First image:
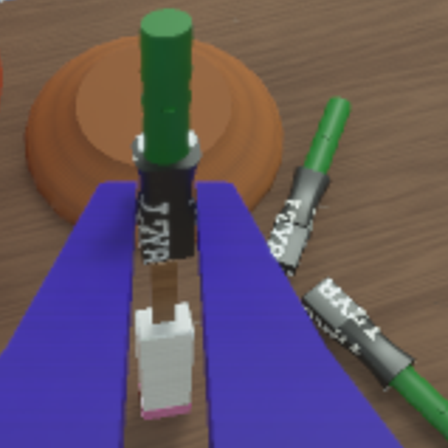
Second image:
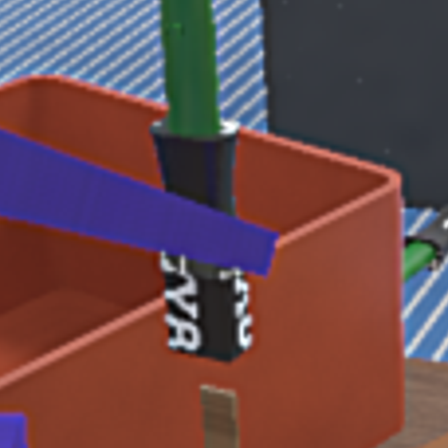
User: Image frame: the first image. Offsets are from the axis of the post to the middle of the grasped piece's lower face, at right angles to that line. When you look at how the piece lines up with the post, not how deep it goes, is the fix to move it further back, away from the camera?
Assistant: Yes
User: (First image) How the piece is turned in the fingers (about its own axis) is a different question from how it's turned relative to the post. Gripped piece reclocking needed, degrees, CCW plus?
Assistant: -10°
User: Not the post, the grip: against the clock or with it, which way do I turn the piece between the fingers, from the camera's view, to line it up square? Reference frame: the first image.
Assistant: with
